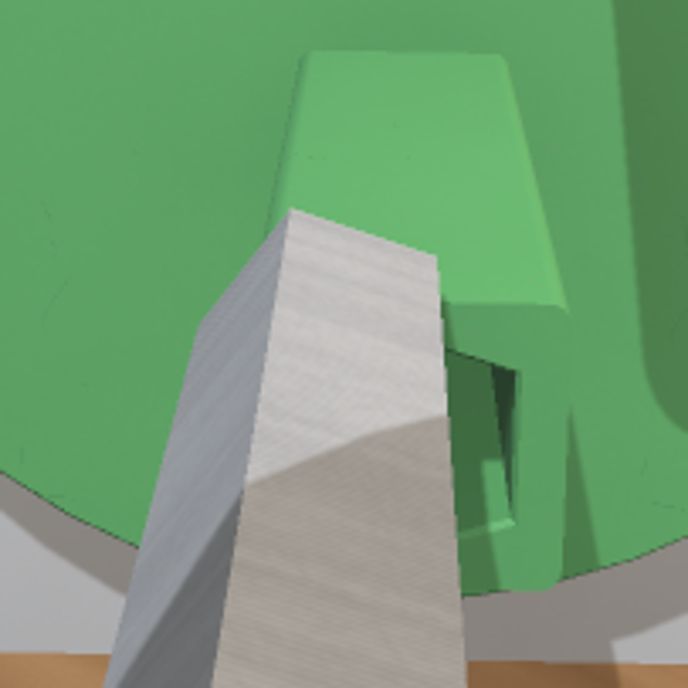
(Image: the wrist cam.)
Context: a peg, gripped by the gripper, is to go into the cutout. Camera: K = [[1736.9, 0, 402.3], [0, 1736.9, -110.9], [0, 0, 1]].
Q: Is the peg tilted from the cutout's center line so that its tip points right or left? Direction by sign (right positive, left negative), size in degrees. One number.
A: 0.0
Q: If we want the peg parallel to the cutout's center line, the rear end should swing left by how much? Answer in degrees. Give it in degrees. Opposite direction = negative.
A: 0.0
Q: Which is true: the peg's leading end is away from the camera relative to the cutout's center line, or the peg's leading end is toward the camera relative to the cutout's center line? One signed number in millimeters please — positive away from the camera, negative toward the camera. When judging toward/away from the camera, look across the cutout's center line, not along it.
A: -10.1
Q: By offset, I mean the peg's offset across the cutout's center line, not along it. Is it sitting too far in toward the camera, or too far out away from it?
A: Too far in toward the camera
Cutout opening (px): [406, 447]
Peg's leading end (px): [329, 327]
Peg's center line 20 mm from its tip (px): [317, 462]
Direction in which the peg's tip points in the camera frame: [-0.01, -0.17, 0.99]
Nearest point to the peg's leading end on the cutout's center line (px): [406, 458]
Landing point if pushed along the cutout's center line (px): [330, 317]
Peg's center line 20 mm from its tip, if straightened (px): [317, 462]
